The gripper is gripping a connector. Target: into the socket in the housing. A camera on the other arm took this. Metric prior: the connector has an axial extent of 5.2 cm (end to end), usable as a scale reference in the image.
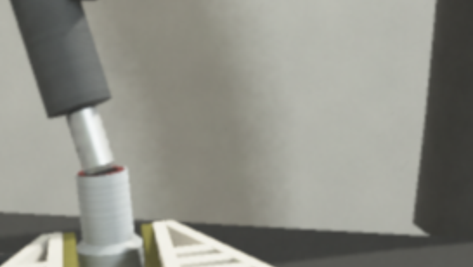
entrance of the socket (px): (101, 171)
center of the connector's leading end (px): (100, 171)
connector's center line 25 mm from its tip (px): (53, 26)
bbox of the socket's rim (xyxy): [83, 167, 119, 175]
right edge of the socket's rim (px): (119, 169)
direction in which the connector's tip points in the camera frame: [0.31, 0.95, 0.05]
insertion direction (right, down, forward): [0.10, 0.96, 0.27]
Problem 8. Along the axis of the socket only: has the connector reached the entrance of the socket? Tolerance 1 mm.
yes
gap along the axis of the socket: 1 mm
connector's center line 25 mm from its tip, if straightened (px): (82, 17)
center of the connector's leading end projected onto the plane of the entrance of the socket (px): (100, 175)
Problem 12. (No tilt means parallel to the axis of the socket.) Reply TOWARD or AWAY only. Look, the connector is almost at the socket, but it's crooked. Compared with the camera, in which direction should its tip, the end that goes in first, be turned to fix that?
AWAY
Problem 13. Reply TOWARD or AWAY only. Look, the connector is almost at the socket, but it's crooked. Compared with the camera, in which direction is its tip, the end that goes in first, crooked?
TOWARD
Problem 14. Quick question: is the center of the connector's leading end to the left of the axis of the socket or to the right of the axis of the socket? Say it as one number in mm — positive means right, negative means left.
0
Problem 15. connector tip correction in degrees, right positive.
-12
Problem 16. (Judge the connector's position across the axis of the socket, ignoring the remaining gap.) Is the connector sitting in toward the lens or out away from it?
in
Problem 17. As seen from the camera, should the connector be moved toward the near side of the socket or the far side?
far
